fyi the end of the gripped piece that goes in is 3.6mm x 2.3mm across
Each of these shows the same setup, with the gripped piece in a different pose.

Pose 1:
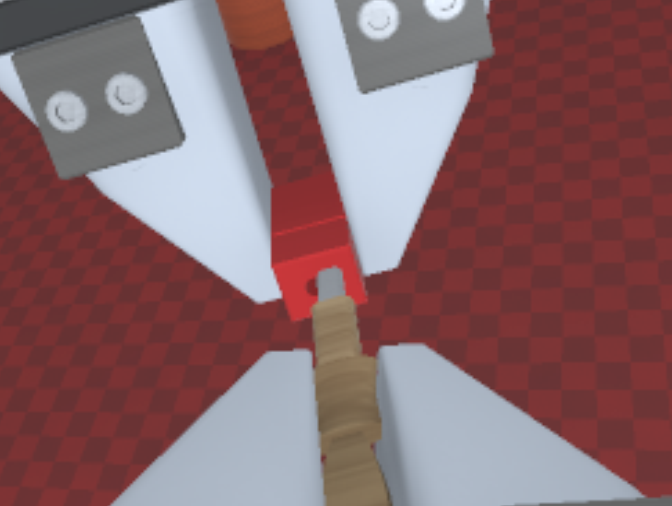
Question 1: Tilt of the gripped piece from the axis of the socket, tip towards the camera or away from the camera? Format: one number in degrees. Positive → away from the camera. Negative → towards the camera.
-6.7
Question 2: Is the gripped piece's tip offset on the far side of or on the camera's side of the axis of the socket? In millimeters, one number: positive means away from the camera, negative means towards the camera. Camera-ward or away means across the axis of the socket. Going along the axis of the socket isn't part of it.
-1.7
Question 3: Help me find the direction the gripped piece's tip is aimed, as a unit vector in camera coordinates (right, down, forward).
[-0.05, -0.63, 0.77]
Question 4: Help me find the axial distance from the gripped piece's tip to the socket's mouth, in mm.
0.3 mm

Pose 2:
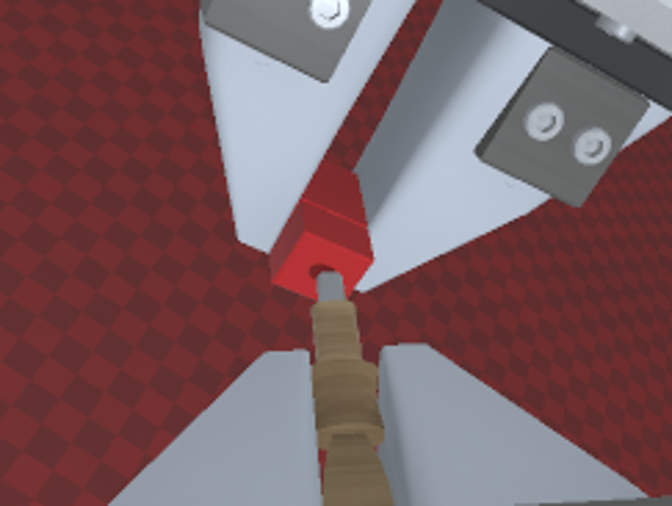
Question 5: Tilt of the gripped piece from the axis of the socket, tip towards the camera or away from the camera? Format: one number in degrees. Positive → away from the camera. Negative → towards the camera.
0.0
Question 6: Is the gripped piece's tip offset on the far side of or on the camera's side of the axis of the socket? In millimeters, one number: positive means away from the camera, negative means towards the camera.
-1.0
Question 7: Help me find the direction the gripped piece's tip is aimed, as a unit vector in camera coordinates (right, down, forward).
[-0.05, -0.61, 0.79]
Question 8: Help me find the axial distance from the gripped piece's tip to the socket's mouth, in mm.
2.7 mm

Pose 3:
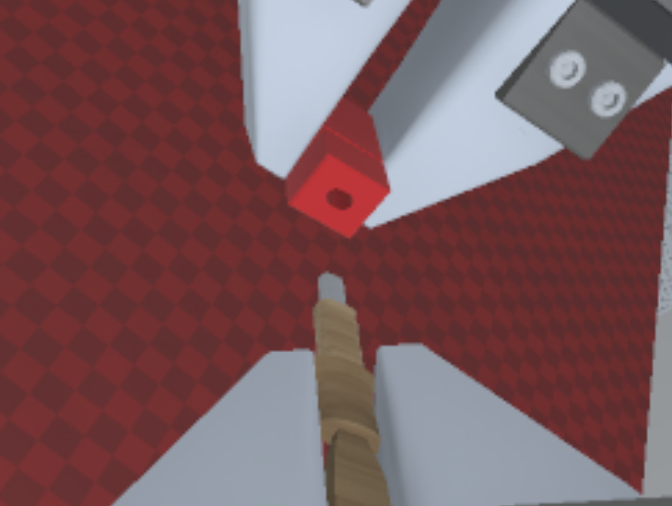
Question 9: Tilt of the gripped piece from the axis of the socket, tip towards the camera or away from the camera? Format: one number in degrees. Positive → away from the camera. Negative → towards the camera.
1.0
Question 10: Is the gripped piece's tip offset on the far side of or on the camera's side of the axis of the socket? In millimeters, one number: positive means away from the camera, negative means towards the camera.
5.7
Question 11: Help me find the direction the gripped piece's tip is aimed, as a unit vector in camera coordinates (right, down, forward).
[-0.04, -0.60, 0.80]
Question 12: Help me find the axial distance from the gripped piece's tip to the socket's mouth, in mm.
10.7 mm

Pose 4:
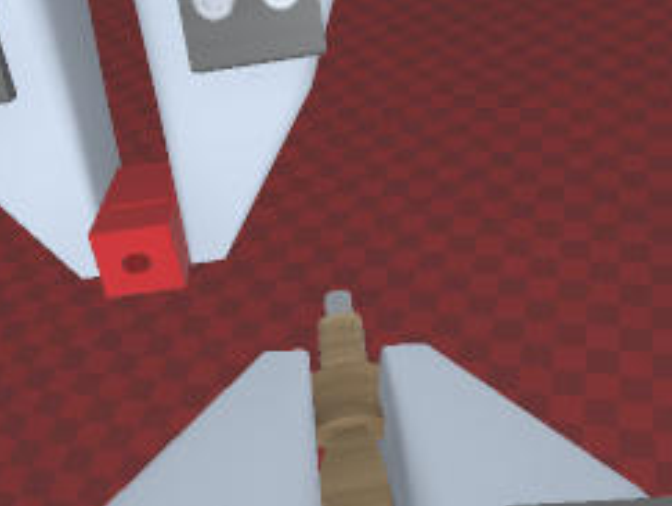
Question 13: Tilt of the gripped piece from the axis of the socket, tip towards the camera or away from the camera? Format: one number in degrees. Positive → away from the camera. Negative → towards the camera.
0.0
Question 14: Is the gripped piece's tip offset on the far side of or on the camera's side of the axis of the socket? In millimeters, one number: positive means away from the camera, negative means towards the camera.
2.0
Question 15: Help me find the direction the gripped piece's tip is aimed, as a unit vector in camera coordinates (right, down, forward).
[-0.01, -0.50, 0.87]
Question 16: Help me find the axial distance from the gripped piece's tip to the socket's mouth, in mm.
0.2 mm

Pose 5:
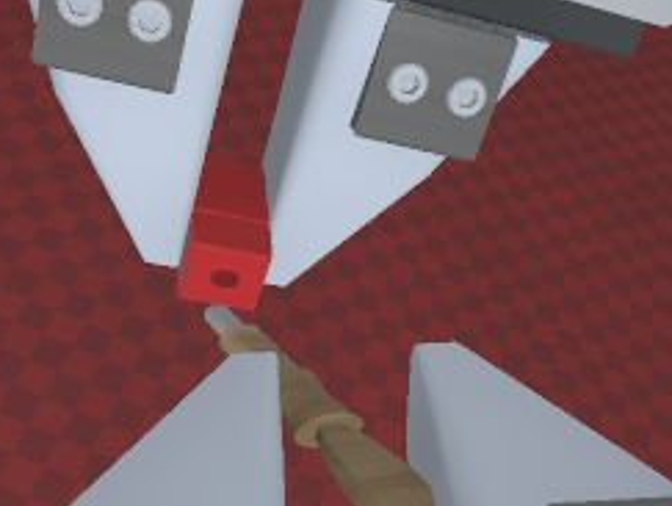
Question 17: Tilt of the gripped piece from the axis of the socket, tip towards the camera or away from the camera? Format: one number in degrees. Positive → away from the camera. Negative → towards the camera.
9.8
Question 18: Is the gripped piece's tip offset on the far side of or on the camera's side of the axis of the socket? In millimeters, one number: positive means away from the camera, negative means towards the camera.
2.0
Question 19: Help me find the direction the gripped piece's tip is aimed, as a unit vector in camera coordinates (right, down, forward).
[-0.51, -0.42, 0.75]
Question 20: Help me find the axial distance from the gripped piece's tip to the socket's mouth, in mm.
4.7 mm

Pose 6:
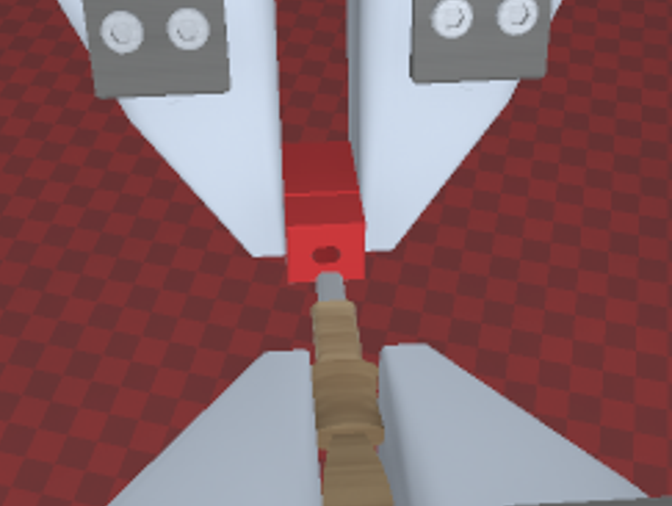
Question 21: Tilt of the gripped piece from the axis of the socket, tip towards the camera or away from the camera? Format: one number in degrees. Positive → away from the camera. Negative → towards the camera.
0.0
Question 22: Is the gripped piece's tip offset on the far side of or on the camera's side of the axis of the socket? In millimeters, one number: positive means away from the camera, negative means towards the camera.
0.0
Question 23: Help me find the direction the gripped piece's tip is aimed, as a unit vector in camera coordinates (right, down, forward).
[-0.05, -0.61, 0.79]
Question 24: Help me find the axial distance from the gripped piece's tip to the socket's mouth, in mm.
5.3 mm
